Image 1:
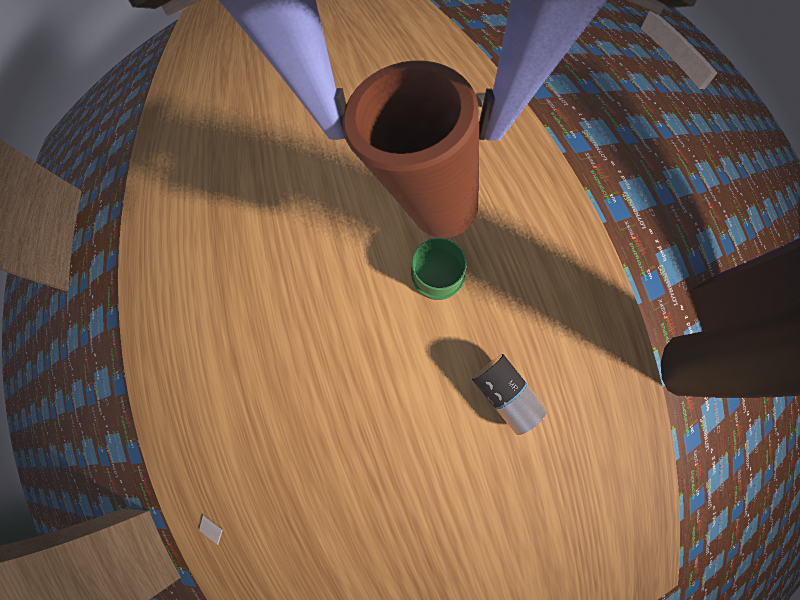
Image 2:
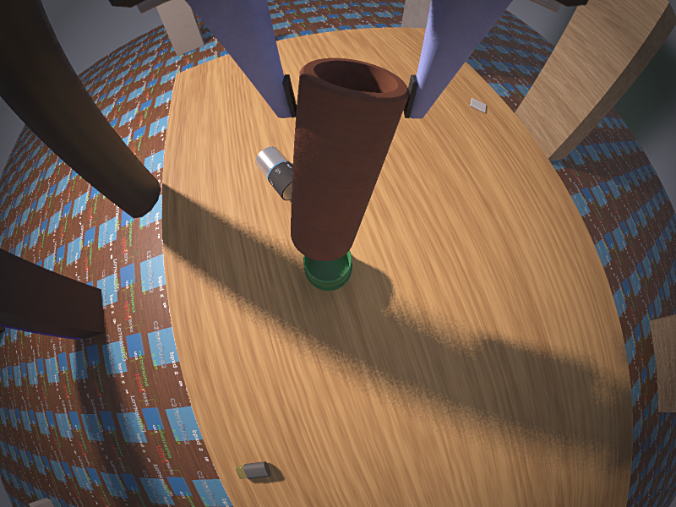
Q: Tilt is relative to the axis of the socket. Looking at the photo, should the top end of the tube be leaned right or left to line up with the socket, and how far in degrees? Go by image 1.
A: Right, 7°
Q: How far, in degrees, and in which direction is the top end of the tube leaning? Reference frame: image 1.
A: 7° to the left
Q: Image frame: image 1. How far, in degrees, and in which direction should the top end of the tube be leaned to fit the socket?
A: 7° to the right
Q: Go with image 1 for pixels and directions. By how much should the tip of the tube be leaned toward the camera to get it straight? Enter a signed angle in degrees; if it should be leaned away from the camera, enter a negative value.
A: 13°
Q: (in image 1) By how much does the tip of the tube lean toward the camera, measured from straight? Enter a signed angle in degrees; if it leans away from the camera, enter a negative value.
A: -13°
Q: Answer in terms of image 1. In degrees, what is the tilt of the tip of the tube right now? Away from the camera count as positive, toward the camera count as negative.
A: +13°
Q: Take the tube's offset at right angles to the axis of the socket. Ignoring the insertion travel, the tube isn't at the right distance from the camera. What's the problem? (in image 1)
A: It's too far from the camera.
